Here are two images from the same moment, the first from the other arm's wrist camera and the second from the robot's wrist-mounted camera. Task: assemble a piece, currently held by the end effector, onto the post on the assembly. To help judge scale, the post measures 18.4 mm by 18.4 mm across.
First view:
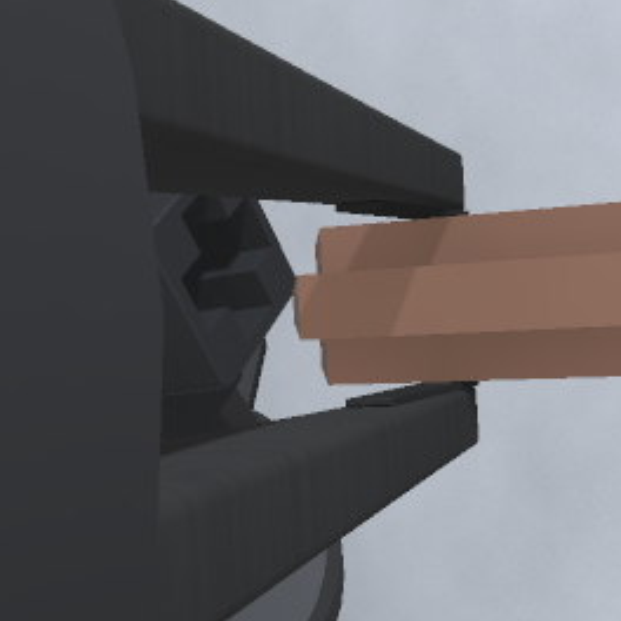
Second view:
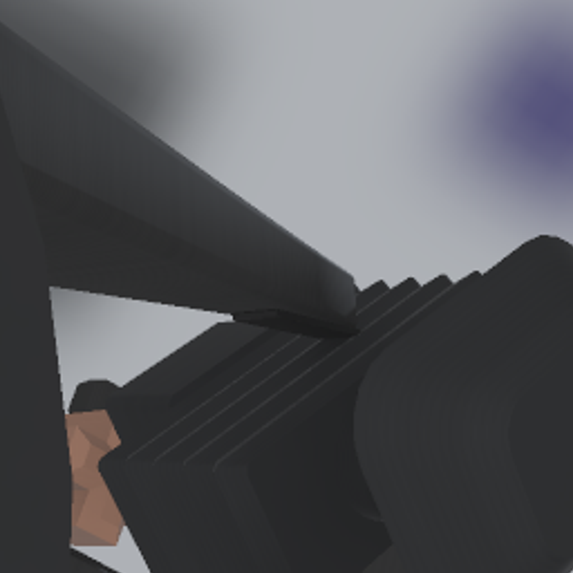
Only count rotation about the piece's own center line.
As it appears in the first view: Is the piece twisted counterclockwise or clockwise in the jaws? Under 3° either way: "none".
clockwise
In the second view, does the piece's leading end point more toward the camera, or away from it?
away
